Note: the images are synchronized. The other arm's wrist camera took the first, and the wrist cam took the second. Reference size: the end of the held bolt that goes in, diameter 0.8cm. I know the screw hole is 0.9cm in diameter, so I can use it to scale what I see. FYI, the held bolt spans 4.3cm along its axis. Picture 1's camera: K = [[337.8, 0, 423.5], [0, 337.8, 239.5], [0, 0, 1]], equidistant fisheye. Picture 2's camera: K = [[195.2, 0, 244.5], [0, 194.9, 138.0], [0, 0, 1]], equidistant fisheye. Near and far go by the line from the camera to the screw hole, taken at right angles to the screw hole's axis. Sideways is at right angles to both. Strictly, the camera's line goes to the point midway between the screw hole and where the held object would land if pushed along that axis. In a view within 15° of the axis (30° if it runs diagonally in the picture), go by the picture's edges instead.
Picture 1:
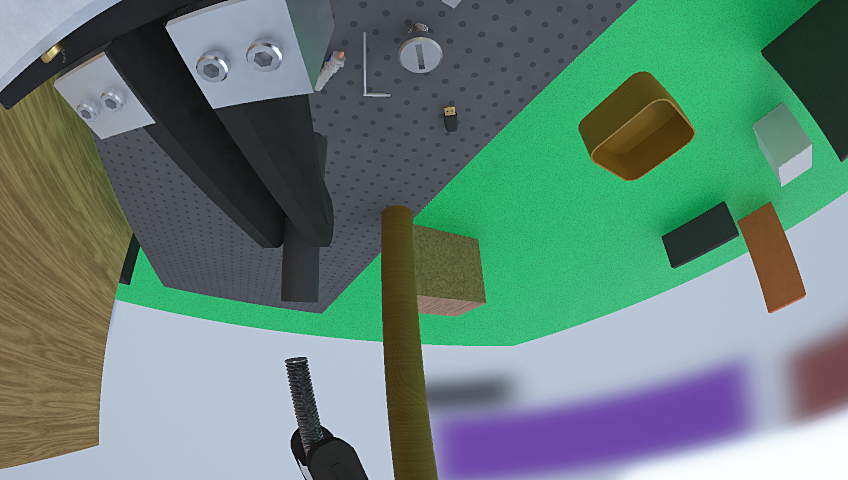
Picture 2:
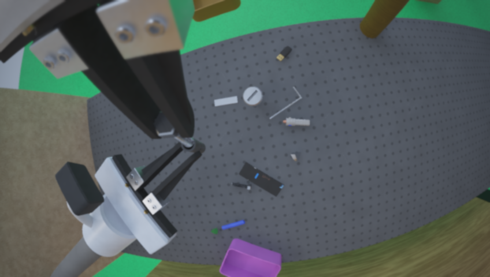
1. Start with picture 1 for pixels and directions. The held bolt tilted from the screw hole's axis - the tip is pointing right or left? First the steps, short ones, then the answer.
Tip at [295, 359]
30 mm back along its center line: [313, 442]
If it were straight, that would be at [300, 443]
The difference has a component of 12.8 px right
At about 2.92 px/mm, that's 12.8 / 2.92 = 4.4 mm
Its back end leans asin(4.4 / 30) = 8° that way, so its tip points left
Final answer: Left
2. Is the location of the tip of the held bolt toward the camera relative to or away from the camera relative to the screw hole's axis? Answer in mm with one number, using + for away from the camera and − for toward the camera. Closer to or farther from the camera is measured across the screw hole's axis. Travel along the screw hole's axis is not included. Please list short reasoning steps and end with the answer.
Picture 1: tip at [295, 359], screw hole at [299, 301]
Picture 2: tip at [189, 141], screw hole at [188, 144]
Let g be the gap along the axis, d the offset away from picture 1's camera, and s the offset to the right in picture 1
s ≈ -1.3 mm
In picture 1 it looks 18.8 mm out along the axis: 1.0 g = 18.8
In picture 2 it looks 0.1 mm out along the axis: 0.24 g - 0.79 d + 0.57 s = 0.1
Solving: g = 18.8 mm, d = 4.6 mm
Final answer: +4.6
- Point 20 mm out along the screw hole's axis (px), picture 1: [299, 365]
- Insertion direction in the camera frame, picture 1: [-0.01, -0.98, 0.19]
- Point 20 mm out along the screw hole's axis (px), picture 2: [181, 141]
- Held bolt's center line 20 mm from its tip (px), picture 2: [179, 134]
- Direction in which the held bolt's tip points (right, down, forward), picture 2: [0.01, 0.24, 0.97]
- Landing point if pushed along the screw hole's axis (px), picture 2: [194, 143]
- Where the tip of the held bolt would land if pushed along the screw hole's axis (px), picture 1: [295, 301]
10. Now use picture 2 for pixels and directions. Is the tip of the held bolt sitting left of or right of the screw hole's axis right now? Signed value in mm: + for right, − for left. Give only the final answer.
+5.0
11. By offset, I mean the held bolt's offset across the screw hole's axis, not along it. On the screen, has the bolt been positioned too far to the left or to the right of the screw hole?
It has been positioned too far to the right.
